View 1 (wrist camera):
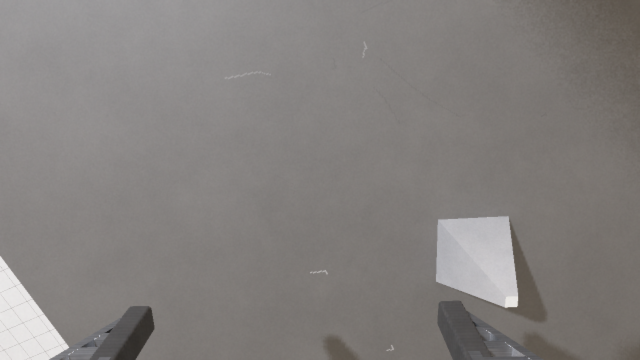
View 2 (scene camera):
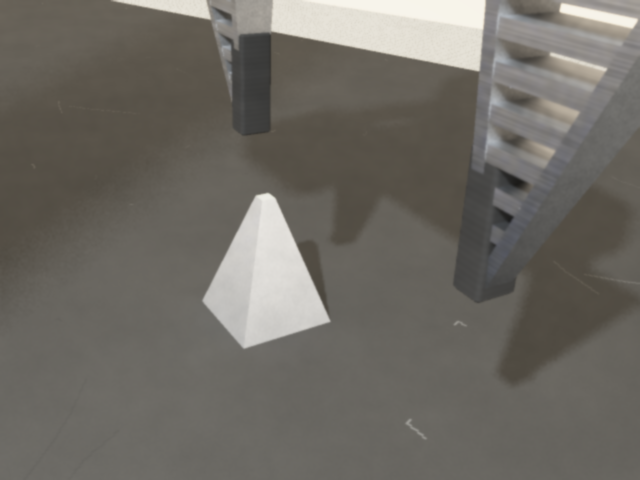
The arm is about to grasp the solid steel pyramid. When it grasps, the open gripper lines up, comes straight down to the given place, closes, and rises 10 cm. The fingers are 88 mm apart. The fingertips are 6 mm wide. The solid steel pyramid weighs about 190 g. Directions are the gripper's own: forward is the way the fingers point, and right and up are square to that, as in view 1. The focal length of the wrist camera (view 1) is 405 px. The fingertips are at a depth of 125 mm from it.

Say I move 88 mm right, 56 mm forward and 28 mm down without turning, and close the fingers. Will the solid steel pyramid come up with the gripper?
Yes

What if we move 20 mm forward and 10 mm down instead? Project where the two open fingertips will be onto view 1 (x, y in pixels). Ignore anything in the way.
(179, 307) and (420, 303)

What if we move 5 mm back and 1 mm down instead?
(147, 331) and (442, 326)

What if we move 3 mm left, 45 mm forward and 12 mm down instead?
(191, 275) and (398, 272)

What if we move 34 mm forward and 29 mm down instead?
(196, 326) and (410, 323)
